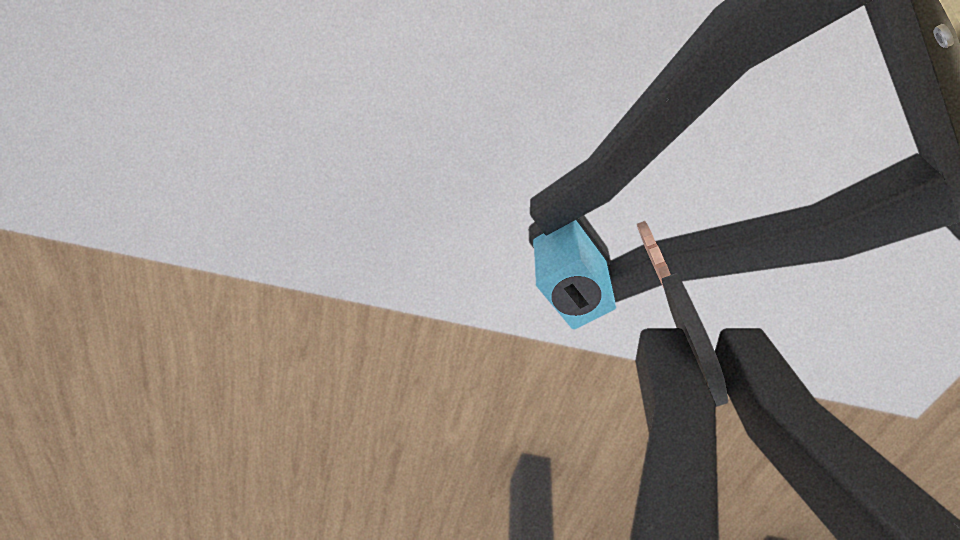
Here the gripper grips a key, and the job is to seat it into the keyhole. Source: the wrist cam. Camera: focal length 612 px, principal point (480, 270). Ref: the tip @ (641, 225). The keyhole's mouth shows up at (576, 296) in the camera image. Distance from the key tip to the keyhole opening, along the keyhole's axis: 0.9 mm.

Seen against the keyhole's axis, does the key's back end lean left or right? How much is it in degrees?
Right, 7 deg
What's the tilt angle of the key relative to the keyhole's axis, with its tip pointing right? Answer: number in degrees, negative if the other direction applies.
-7
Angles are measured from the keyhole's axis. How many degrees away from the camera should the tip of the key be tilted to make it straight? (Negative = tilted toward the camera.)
18°
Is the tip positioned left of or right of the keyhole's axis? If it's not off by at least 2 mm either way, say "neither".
Right
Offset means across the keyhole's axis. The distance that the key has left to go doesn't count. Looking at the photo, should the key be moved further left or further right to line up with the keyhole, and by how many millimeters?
Further left, 21.3 mm
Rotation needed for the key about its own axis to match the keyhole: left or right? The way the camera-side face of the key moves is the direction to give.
Left
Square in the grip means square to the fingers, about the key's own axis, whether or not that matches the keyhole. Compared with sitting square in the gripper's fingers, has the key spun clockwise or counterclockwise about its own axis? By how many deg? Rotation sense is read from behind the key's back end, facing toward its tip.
Counterclockwise, 22 deg
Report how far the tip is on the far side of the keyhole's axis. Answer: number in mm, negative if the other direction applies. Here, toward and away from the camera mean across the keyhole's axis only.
-19.4
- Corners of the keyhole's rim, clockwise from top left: (563, 288), (572, 283), (589, 304), (580, 308)
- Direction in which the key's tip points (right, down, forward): [-0.16, -0.76, 0.63]
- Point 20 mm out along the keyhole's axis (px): (582, 342)
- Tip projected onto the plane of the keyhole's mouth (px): (640, 223)
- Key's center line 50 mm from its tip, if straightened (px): (685, 355)
